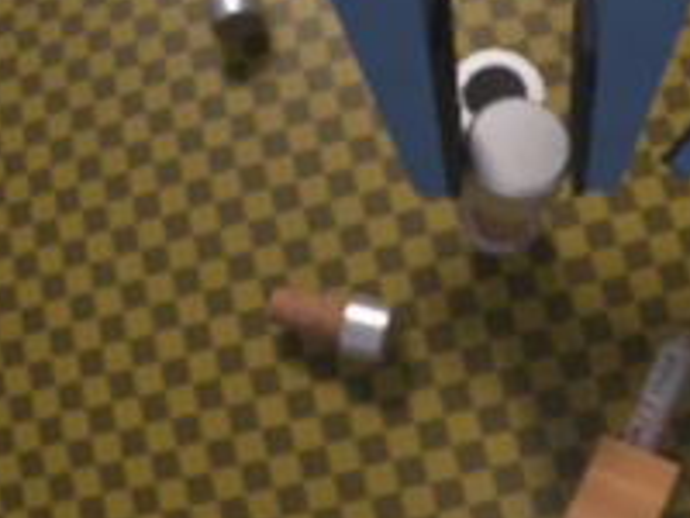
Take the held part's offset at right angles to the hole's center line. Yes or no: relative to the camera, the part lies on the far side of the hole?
No
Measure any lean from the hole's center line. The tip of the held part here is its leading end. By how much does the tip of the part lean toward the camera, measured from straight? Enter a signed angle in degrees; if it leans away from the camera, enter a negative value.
6°
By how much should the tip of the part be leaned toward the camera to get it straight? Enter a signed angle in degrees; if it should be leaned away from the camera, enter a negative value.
-6°
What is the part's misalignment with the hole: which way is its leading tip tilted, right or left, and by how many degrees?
Left, 7 degrees
